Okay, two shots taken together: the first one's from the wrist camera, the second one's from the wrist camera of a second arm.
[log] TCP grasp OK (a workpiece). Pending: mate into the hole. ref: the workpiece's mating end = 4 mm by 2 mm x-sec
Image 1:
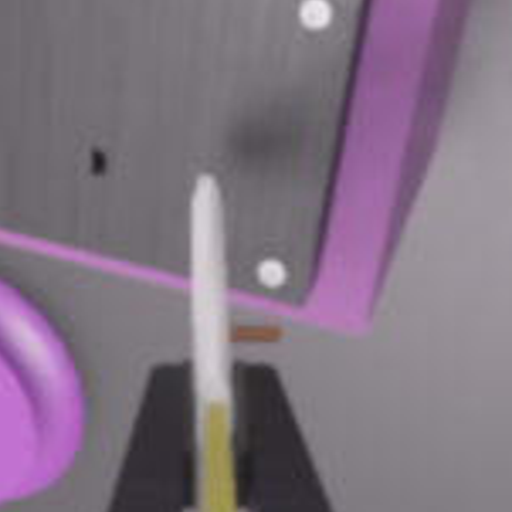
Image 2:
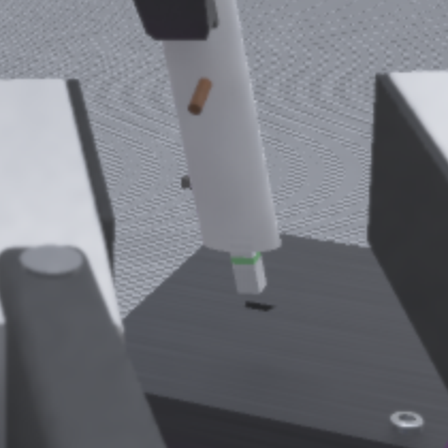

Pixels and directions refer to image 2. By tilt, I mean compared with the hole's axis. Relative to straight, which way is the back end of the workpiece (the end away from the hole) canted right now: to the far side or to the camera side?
Camera side
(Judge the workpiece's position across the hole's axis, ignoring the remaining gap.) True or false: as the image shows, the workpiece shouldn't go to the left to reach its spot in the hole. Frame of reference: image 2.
True
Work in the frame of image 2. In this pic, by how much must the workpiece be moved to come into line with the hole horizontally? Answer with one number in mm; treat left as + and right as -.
-1 mm
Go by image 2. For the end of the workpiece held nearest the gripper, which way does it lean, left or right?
left
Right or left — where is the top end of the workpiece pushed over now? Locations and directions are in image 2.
It is pushed over to the left.
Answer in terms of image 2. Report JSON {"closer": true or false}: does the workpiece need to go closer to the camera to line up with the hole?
{"closer": false}
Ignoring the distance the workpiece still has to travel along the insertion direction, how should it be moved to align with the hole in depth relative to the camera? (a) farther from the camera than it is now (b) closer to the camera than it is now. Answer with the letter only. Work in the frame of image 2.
a
